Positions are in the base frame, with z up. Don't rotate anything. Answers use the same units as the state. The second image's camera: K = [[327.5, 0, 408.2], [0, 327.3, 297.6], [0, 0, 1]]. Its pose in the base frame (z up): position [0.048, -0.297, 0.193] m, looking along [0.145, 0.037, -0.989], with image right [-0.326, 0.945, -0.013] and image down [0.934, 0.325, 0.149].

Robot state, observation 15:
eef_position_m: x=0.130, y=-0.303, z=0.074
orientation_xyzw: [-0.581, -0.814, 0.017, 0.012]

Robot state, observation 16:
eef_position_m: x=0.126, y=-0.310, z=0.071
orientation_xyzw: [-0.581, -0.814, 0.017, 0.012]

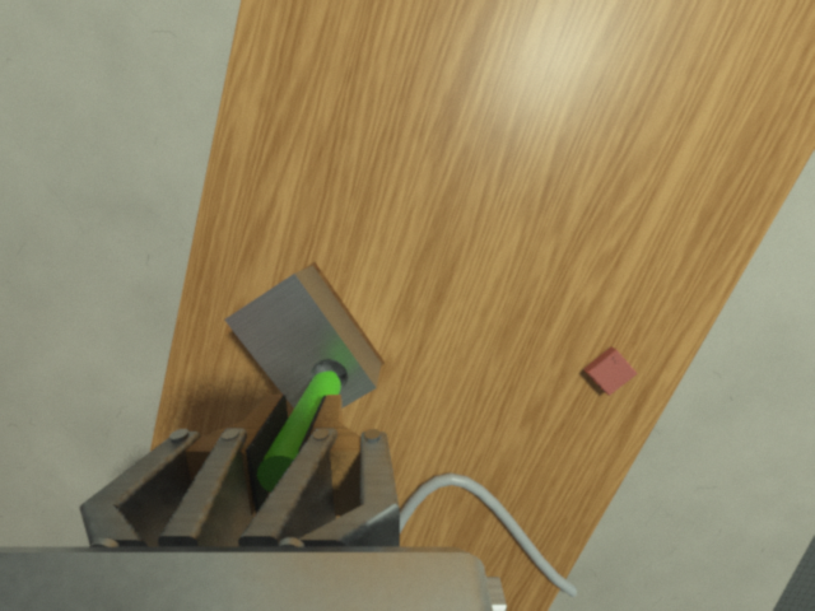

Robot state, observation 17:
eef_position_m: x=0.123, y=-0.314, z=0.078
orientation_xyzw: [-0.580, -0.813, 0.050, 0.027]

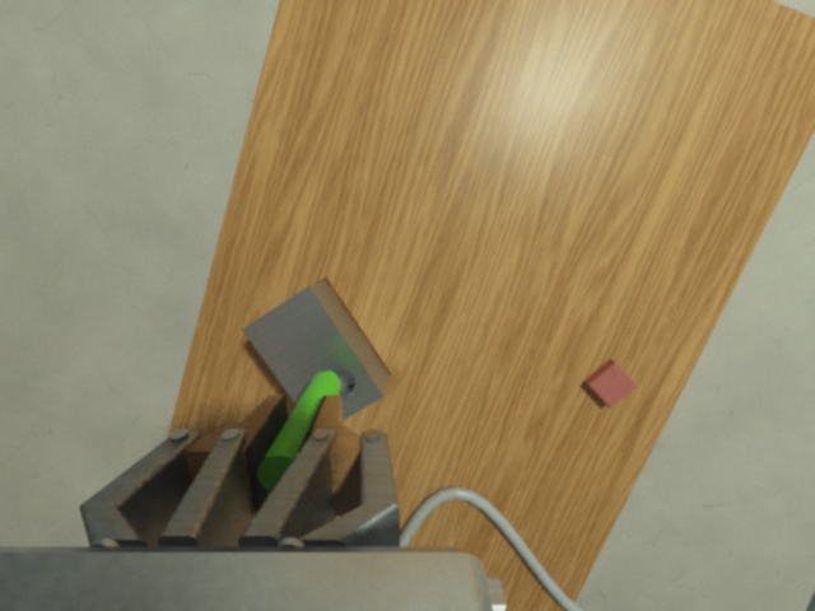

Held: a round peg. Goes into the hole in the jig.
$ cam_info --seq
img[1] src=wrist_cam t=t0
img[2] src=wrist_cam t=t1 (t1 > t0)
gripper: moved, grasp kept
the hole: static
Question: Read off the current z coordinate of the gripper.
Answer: 0.078
